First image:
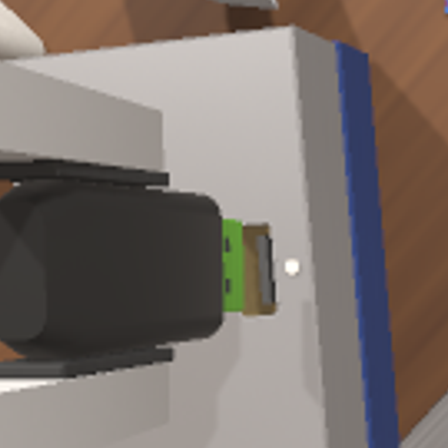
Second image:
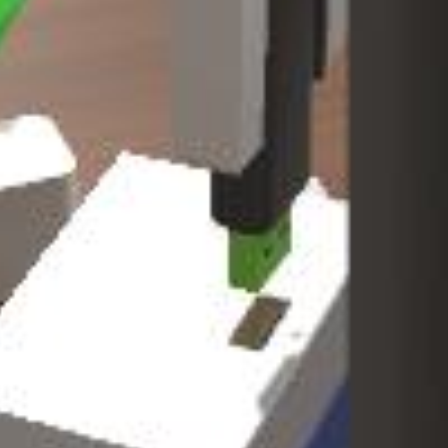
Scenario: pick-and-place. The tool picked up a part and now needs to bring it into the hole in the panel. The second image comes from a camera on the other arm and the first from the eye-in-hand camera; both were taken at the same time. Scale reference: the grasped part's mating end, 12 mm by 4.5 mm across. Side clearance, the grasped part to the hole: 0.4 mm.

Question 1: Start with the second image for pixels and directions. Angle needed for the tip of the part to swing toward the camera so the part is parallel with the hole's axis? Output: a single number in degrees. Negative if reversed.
0

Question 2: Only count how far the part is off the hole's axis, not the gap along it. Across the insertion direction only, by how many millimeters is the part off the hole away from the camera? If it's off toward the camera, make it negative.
+0.7 mm

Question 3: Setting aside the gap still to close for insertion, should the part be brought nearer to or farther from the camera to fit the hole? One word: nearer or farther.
nearer

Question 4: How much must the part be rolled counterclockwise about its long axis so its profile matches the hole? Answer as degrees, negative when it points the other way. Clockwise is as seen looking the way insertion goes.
+3
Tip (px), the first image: (228, 265)
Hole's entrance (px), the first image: (255, 270)
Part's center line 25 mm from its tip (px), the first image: (144, 267)
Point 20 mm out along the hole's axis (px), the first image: (196, 271)
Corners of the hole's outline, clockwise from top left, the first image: (234, 225), (270, 222), (277, 314), (241, 317)
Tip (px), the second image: (260, 268)
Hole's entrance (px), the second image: (259, 322)
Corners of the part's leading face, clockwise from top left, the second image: (263, 242), (292, 250), (257, 296), (227, 287)
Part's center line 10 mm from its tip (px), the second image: (261, 212)
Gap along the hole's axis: 9.2 mm
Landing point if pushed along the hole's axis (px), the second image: (259, 319)
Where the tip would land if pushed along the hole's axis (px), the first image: (254, 265)

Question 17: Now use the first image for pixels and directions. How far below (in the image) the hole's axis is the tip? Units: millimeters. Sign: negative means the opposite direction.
-0.7

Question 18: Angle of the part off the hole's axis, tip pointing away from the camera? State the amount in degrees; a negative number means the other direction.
0
